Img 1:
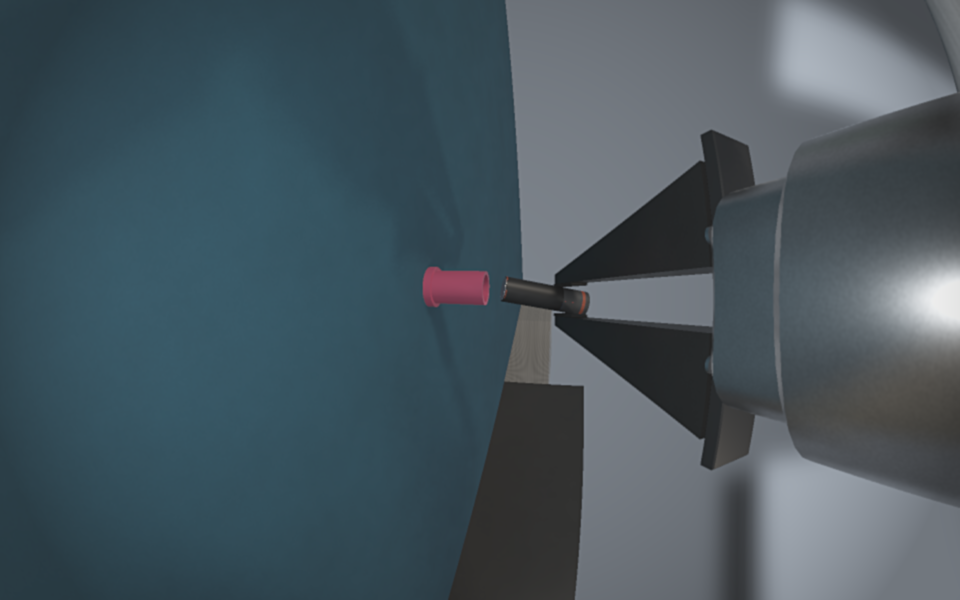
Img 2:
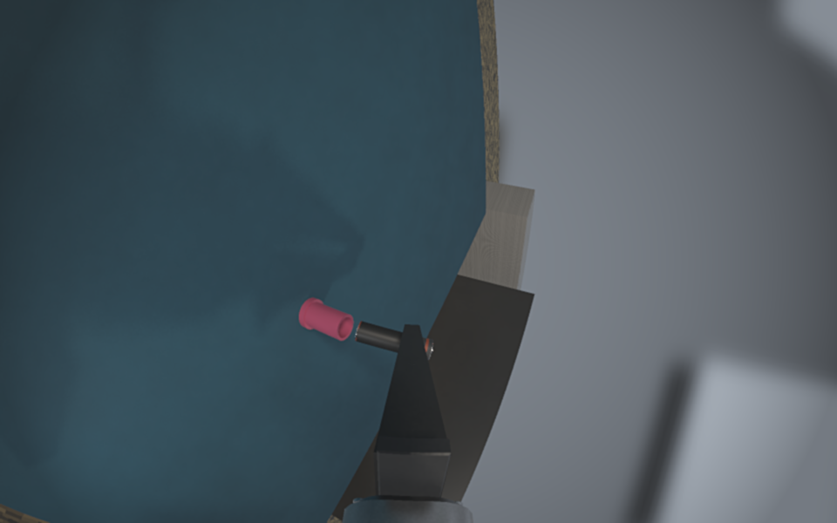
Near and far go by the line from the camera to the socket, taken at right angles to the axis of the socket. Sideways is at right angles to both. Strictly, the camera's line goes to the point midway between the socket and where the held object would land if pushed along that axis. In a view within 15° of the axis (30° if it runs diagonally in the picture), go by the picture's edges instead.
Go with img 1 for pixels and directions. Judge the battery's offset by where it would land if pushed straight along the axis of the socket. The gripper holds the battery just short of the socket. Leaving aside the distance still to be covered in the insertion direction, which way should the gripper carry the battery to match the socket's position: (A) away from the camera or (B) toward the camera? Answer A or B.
B
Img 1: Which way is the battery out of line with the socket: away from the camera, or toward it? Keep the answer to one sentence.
It is out of line away from the camera.
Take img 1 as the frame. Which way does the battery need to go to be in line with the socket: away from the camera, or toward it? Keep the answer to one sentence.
It needs to go toward the camera.
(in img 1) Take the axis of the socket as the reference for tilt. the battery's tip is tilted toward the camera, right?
yes
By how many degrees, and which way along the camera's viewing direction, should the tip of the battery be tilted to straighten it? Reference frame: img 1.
19° away from the camera
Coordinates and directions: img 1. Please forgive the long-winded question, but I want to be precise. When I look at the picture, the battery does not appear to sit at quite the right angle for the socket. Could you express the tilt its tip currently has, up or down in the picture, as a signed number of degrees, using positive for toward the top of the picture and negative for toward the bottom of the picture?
+9°
